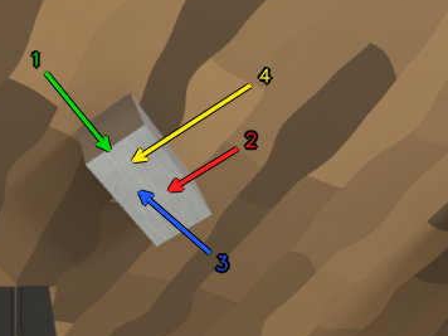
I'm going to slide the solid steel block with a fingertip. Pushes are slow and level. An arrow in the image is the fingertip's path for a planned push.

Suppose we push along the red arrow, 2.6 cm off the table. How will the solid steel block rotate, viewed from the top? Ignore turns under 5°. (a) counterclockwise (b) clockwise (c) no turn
b
